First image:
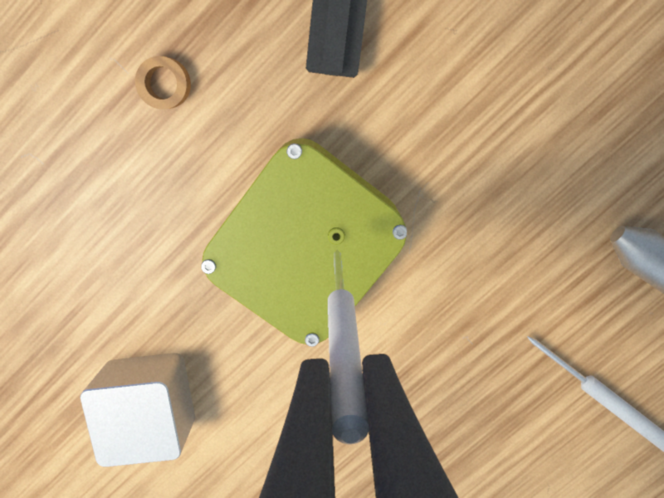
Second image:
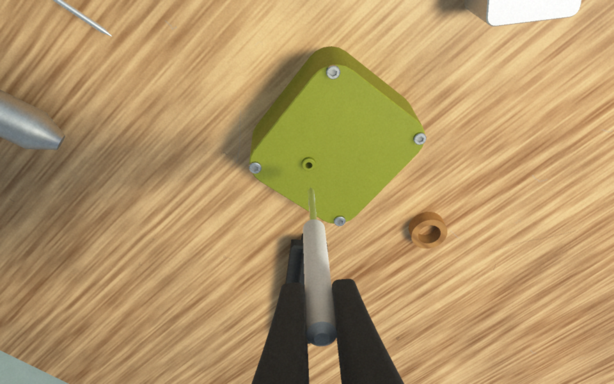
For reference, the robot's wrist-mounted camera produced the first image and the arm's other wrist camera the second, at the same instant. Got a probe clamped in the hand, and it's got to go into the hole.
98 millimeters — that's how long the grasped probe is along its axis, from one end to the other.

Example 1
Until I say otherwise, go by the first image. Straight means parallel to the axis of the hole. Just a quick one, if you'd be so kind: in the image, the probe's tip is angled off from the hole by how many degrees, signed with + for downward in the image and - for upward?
-9°
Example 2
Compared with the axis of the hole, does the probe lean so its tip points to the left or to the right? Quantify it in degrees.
Left, 1°
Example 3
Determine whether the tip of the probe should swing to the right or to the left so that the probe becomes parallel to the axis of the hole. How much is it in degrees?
Right, 1°
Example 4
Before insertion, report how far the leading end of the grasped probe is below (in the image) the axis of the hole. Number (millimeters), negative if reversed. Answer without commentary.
0
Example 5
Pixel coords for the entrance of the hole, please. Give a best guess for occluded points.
(336, 236)
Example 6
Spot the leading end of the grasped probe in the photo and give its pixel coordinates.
(337, 250)
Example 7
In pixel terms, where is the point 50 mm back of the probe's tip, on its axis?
(342, 320)
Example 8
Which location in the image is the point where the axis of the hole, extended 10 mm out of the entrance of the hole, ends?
(336, 243)
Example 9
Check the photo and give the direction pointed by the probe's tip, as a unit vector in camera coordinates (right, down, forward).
[-0.02, -0.40, 0.92]
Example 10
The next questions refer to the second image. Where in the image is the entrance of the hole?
(308, 165)
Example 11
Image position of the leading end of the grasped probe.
(310, 187)
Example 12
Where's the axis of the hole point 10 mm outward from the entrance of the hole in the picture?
(309, 176)
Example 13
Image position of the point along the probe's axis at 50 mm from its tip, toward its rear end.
(315, 245)
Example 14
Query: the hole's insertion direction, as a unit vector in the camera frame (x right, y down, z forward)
[-0.04, -0.53, 0.84]
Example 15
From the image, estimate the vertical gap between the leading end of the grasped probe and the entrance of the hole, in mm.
20 mm
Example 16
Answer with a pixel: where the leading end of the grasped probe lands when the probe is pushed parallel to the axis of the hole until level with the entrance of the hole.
(308, 165)
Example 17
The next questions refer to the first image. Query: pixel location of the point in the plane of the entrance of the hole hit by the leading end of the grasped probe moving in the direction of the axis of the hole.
(336, 237)
